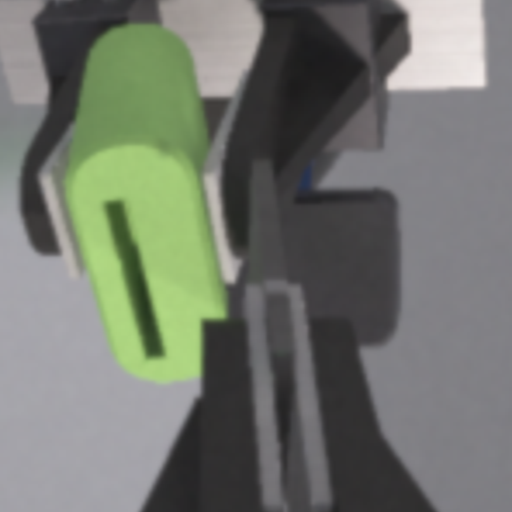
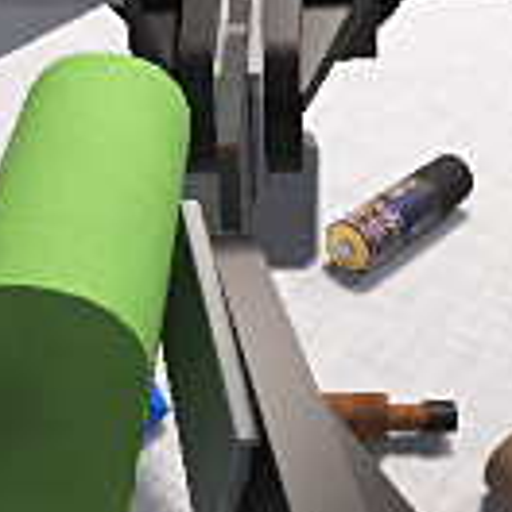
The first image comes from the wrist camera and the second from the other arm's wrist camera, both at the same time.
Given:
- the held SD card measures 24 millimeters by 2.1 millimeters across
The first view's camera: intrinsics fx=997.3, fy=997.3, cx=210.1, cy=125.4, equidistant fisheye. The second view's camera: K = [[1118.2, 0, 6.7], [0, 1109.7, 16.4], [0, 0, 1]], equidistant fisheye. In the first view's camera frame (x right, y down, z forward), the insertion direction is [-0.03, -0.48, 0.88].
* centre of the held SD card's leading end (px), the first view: (257, 245)
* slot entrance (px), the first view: (136, 284)
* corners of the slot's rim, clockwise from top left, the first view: (103, 202), (126, 199), (165, 356), (145, 359)
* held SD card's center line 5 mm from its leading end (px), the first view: (260, 271)
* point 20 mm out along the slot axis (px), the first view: (129, 399)
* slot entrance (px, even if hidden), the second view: (80, 198)
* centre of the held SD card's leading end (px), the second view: (231, 243)
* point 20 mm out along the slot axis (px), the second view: (110, 92)
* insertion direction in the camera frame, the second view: [-0.22, 0.47, -0.86]
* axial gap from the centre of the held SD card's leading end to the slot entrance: 0.04 cm
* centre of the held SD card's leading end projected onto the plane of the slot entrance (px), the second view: (231, 245)
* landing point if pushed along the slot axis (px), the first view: (257, 244)
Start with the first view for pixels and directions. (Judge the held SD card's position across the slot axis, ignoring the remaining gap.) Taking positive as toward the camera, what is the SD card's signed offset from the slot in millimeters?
+5.6 mm
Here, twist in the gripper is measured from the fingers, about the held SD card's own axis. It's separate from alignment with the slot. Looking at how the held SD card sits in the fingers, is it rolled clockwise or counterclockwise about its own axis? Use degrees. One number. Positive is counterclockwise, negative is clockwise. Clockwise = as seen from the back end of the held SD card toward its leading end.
0
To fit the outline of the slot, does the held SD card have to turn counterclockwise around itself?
yes
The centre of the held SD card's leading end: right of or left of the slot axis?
right
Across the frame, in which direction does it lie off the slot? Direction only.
right
